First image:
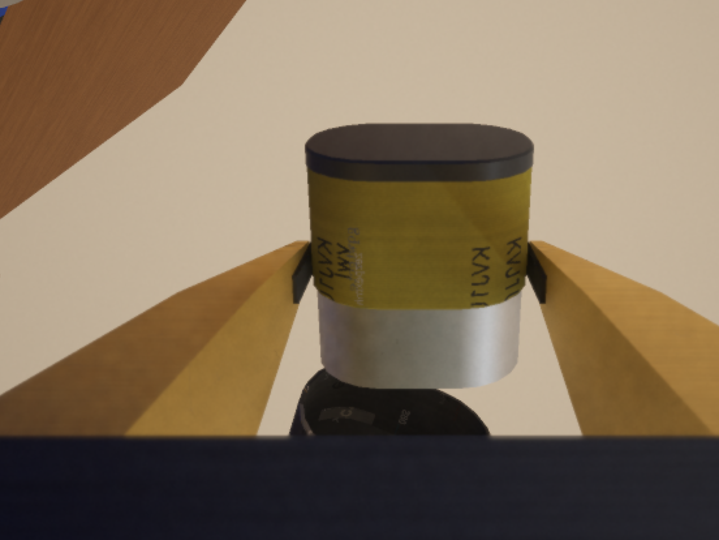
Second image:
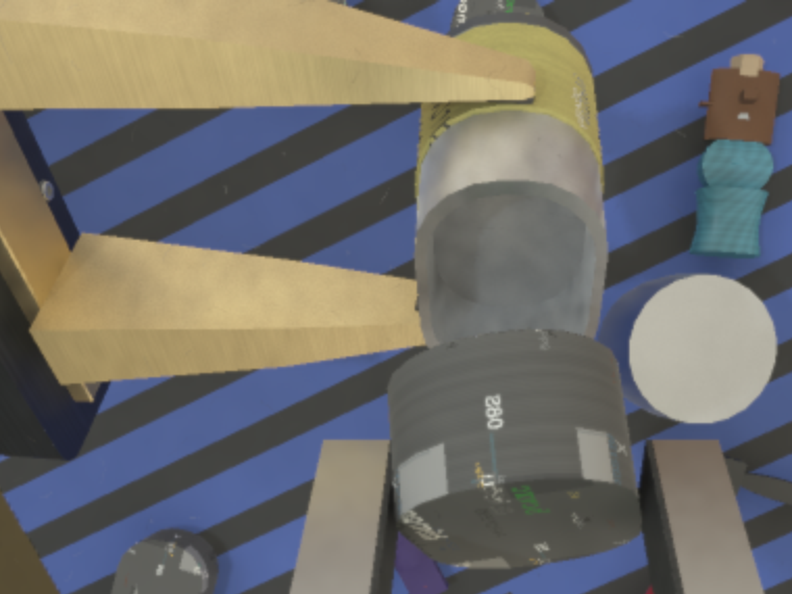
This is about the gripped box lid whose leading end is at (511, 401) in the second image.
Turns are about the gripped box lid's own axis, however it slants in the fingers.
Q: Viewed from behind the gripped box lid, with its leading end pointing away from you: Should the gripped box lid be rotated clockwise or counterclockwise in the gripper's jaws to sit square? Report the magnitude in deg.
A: 11.5 degrees clockwise
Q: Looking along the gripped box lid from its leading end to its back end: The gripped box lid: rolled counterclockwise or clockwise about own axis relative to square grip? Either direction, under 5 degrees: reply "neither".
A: clockwise
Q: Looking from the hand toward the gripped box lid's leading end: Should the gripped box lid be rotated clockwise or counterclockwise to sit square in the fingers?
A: clockwise
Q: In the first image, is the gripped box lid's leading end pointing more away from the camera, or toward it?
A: toward
